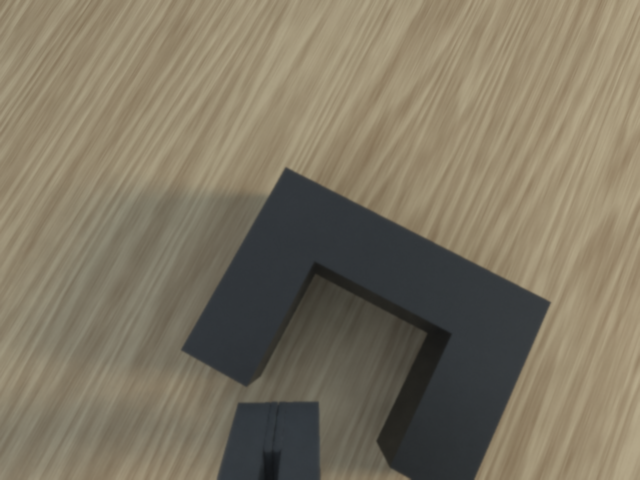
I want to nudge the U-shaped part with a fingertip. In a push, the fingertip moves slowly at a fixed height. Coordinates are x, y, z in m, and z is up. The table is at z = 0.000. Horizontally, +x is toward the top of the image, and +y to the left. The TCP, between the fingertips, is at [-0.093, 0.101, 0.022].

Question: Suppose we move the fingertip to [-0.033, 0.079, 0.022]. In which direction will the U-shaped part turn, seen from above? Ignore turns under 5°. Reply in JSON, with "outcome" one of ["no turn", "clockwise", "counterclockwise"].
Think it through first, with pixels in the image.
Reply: The push goes from [279, 428] to [357, 212].
In the image, it goes mostly up.
The center of mass is at [370, 311].
The push's line passes left of the center of mass.
Pushing up, left of the center of mass, turns it clockwise.
Answer: {"outcome": "clockwise"}

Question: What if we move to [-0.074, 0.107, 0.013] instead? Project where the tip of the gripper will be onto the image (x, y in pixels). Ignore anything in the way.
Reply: [264, 354]
